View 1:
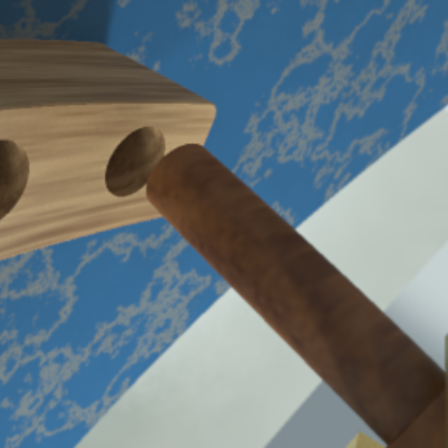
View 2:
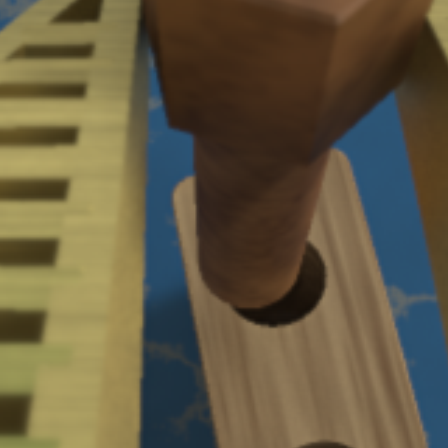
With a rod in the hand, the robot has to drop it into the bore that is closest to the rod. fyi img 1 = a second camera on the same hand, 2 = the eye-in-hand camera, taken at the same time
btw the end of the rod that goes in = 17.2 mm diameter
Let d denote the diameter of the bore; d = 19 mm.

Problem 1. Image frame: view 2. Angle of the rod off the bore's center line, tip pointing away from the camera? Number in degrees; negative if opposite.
7

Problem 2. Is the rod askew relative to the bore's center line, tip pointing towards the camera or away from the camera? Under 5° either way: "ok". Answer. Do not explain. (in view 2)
away

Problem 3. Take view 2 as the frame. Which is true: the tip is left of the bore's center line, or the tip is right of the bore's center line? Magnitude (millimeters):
3.8 mm left

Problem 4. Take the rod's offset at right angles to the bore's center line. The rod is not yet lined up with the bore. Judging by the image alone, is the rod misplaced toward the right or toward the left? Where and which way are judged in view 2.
Toward the left

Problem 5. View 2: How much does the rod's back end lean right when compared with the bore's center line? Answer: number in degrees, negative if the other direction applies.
5

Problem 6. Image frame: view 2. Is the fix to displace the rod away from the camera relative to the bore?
Yes

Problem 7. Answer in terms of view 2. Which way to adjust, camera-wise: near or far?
Far.
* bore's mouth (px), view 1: x=136, y=162
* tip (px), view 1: x=177, y=175
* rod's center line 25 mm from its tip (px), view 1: x=247, y=242
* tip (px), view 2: x=248, y=259
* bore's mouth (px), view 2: x=274, y=277
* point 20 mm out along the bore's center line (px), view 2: x=267, y=233
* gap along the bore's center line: 14.9 mm
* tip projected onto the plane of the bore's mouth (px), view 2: x=255, y=290
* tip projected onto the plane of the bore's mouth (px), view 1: x=136, y=148

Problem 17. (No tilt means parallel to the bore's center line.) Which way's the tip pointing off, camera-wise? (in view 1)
Away from the camera.

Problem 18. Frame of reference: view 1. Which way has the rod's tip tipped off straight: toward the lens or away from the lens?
Away from the lens, by 4°.

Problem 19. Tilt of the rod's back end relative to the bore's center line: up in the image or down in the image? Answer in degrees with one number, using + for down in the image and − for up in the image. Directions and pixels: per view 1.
8

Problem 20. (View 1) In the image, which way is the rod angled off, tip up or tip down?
Tip up
